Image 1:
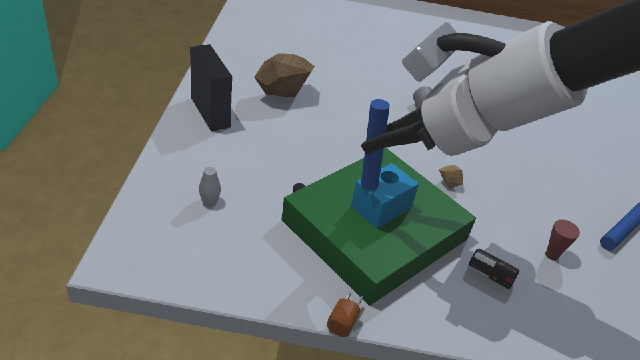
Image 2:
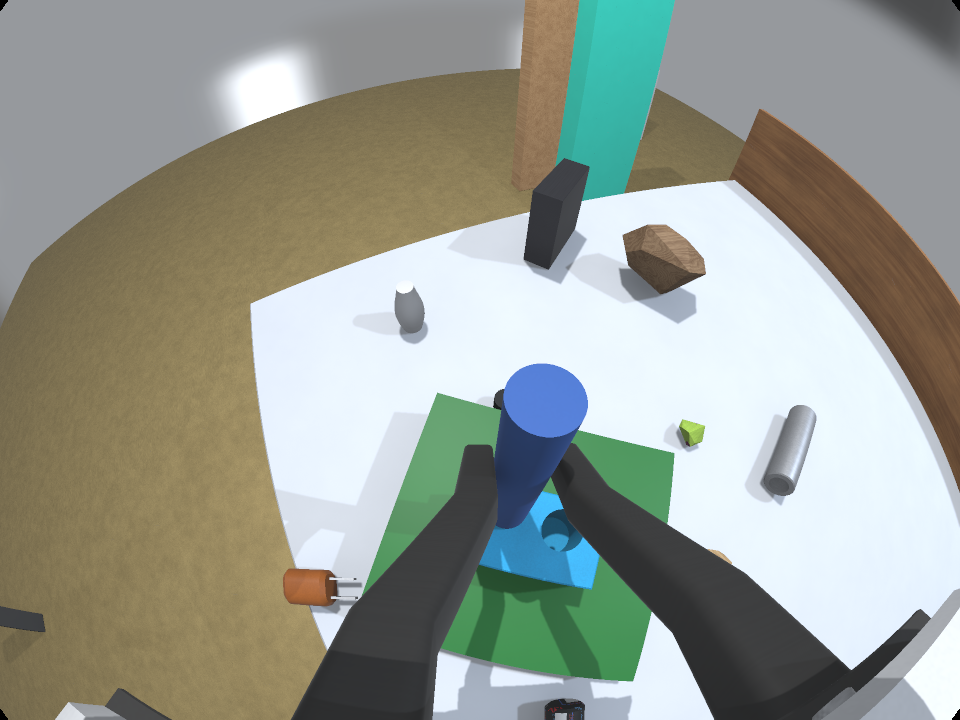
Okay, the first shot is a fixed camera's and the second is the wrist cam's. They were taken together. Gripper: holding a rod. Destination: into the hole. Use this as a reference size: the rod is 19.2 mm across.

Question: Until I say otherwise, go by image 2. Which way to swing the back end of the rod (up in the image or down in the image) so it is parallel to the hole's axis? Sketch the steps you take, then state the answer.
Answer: Tip at [506, 509]
50 mm back along its center line: [519, 475]
If it were straight, that would be at [519, 487]
The difference has a component of 12.2 px up in the image
At about 2.79 px/mm, that's 12.2 / 2.79 = 4.4 mm
Its back end leans asin(4.4 / 50) = 5° that way, so its tip points down in the image
Answer: down
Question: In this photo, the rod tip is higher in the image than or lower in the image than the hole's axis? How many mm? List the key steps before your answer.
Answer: Tip at [506, 509], hole at [562, 530]
Gap along the axis ≈ 1.9 mm
Pushed straight in, it lands at [506, 509]
Its miss has a component of 22.8 px up in the image
Scale that way ≈ 2.04 px/mm
Offset = 22.8 / 2.04 = 11.2 mm
Answer: higher, 11.2 mm
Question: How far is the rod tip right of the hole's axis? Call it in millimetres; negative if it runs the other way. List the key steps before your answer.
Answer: Tip at [506, 509], hole at [562, 530]
Gap along the axis ≈ 1.9 mm
Pushed straight in, it lands at [506, 509]
Its miss has a component of 55.6 px left
Scale that way ≈ 2.09 px/mm
Offset = 55.6 / 2.09 = 26.6 mm
Answer: -26.6
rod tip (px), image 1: [369, 184]
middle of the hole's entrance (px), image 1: [389, 177]
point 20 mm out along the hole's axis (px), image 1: [393, 163]
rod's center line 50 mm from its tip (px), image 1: [374, 147]
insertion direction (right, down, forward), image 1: [-0.12, 0.73, 0.67]
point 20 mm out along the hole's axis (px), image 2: [573, 525]
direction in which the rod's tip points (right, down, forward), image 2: [-0.02, 0.60, 0.80]
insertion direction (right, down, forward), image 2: [-0.02, 0.53, 0.85]
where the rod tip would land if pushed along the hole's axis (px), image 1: [369, 185]
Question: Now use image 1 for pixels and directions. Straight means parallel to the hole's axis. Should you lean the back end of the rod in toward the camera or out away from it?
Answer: toward
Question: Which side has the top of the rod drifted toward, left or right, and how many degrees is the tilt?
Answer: Left, 5°
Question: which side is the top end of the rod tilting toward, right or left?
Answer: left
